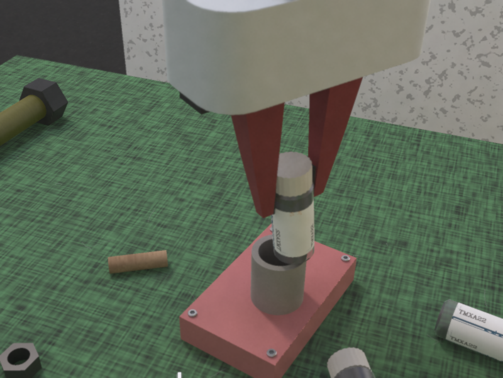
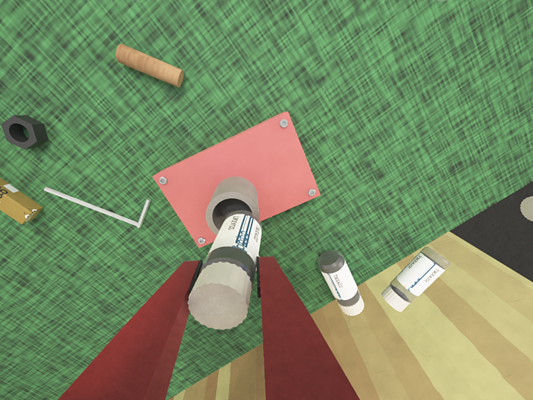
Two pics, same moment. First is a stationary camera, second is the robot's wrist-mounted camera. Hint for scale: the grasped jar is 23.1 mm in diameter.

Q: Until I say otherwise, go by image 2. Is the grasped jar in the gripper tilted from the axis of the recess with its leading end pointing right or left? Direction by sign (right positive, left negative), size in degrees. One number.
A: 6

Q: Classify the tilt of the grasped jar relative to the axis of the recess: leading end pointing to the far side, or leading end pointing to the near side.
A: near side

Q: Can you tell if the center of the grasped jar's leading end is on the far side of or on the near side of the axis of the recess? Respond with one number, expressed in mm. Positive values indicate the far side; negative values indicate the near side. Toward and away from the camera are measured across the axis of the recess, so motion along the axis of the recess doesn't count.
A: 4.6

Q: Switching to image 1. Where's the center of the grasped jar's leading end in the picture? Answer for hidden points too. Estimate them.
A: [294, 251]

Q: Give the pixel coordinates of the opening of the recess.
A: [279, 251]

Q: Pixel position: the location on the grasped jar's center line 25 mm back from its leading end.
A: [292, 219]

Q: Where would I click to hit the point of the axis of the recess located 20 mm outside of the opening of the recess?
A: [280, 224]

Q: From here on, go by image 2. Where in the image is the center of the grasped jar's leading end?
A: [243, 226]

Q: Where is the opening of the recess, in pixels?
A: [232, 217]

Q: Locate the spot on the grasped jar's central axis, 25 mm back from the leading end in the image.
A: [235, 249]

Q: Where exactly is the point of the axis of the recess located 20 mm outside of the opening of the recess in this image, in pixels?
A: [229, 233]

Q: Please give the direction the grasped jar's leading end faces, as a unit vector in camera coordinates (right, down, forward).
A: [0.06, -0.36, 0.93]

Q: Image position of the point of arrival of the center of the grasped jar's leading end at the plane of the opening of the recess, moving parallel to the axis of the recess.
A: [243, 225]

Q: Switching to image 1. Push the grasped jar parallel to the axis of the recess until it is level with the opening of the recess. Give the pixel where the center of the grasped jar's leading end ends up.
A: [293, 253]
